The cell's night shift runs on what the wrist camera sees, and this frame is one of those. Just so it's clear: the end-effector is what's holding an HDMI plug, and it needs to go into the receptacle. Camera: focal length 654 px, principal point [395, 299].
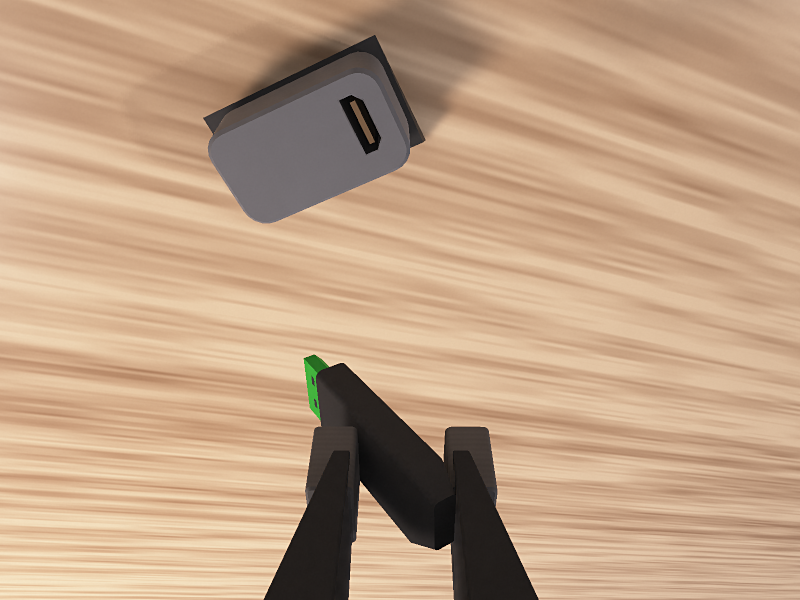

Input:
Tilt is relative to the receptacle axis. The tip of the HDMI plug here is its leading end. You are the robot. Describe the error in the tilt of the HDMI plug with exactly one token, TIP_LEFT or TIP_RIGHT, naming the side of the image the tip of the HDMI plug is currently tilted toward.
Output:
TIP_LEFT

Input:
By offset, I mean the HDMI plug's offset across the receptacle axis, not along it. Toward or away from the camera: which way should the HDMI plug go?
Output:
Toward the camera

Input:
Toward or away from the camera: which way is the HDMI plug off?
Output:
Away from the camera

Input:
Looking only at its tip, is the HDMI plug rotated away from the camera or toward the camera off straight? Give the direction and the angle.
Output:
Away from the camera, 12°

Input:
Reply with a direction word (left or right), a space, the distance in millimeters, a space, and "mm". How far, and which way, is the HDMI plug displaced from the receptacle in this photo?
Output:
left 4 mm

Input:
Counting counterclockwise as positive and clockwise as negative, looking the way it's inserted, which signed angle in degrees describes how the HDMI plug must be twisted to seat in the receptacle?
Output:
24°

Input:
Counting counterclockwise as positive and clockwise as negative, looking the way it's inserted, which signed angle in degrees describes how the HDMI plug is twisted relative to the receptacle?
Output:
-24°
